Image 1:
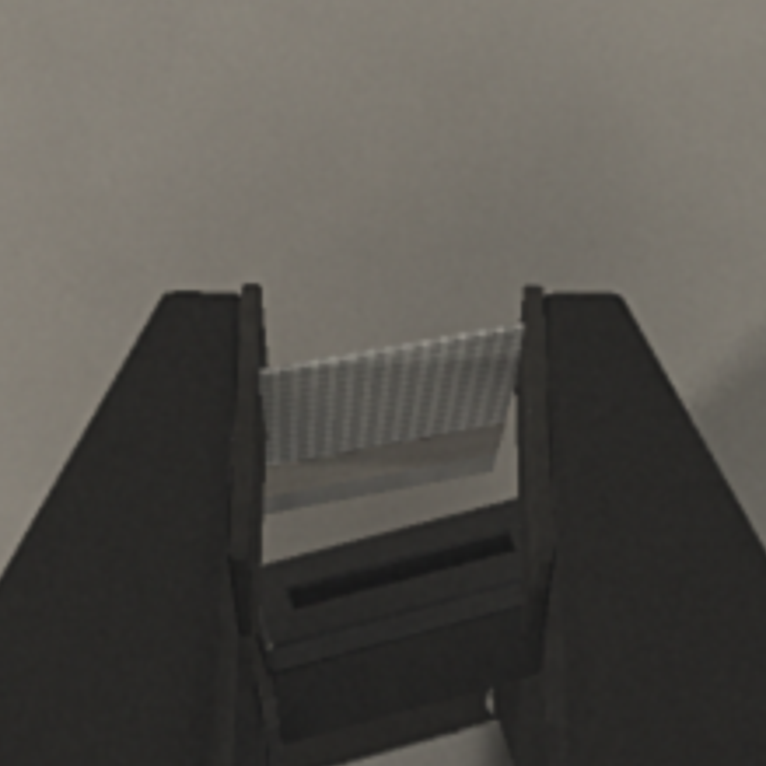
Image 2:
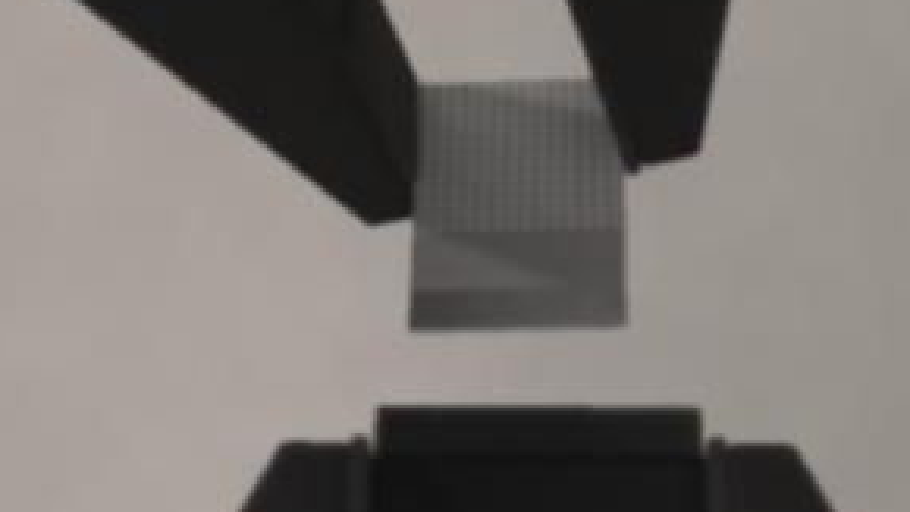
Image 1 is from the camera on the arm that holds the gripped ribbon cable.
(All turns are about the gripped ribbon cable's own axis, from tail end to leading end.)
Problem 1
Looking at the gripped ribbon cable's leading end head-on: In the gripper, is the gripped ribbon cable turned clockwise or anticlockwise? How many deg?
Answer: 13° clockwise
